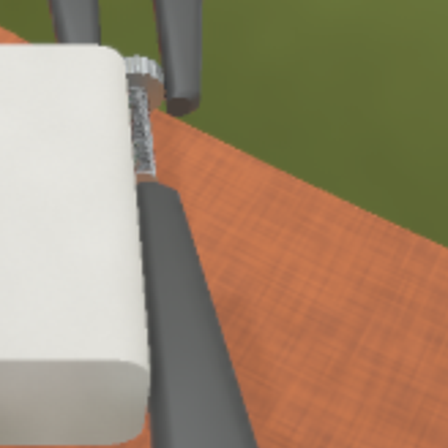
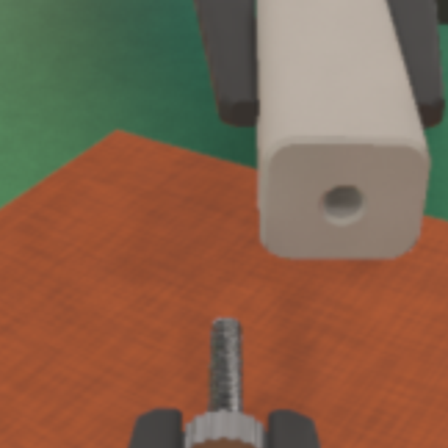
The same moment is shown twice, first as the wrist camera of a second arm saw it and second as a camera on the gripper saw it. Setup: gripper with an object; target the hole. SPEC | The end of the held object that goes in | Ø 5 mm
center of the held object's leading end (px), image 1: [142, 181]
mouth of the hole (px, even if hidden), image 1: [49, 95]
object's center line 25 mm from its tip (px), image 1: [134, 86]
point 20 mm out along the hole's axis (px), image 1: [49, 17]
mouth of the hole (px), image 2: [343, 205]
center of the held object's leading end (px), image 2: [226, 328]
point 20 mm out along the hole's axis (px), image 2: [355, 297]
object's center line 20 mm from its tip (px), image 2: [225, 424]
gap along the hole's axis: 0.0016 m
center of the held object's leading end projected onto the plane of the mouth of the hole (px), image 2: [226, 320]
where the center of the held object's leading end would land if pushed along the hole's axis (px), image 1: [143, 187]

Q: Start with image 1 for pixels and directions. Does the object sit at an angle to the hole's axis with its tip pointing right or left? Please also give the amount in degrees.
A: 0 degrees

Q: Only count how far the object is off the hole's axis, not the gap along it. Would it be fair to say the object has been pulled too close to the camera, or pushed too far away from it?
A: pushed

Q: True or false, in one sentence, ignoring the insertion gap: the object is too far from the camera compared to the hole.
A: True, it is too far from the camera.

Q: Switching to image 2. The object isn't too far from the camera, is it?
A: Yes, it is.
